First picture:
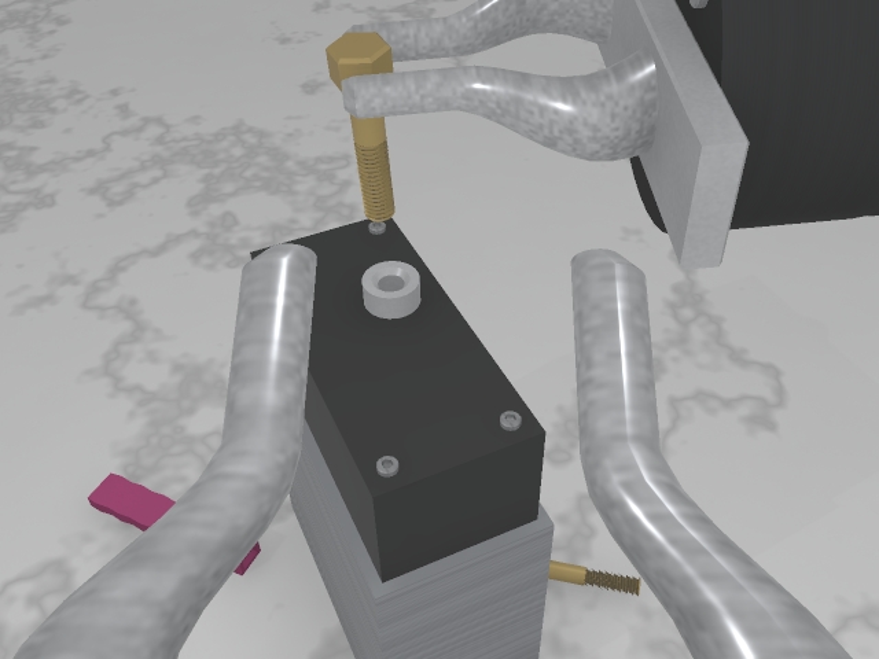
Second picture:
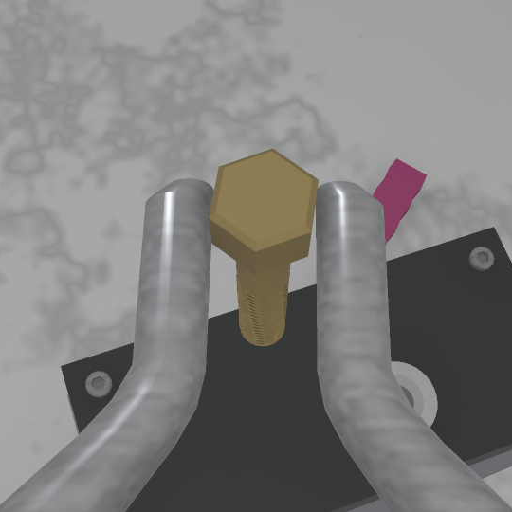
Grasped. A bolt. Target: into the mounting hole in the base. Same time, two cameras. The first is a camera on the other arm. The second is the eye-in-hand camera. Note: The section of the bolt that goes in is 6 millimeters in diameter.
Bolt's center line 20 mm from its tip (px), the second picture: (263, 262)
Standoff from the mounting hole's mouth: 38.2 mm
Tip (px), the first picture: (379, 212)
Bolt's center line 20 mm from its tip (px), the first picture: (368, 122)
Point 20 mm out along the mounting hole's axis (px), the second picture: (425, 372)
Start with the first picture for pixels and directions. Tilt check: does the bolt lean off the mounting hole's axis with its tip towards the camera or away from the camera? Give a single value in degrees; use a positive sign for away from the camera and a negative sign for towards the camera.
3
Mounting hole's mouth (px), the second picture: (397, 400)
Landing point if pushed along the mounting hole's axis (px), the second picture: (247, 391)
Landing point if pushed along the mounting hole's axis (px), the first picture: (390, 354)
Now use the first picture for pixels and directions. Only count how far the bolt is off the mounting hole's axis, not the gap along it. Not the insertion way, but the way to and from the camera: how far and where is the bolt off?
25.6 mm too close to the camera
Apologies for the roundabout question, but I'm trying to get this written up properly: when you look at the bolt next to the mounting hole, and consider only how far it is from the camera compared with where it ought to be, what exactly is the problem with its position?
It's too close to the camera
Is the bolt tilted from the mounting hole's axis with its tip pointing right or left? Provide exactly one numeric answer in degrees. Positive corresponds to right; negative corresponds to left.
2
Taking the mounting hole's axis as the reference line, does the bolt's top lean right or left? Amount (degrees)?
2 degrees left
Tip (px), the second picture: (262, 325)
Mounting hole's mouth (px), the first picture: (390, 279)
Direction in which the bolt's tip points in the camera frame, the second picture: [0.00, 0.41, 0.91]
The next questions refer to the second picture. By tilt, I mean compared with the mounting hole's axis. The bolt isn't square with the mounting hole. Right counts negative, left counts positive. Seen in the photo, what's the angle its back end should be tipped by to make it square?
-3°
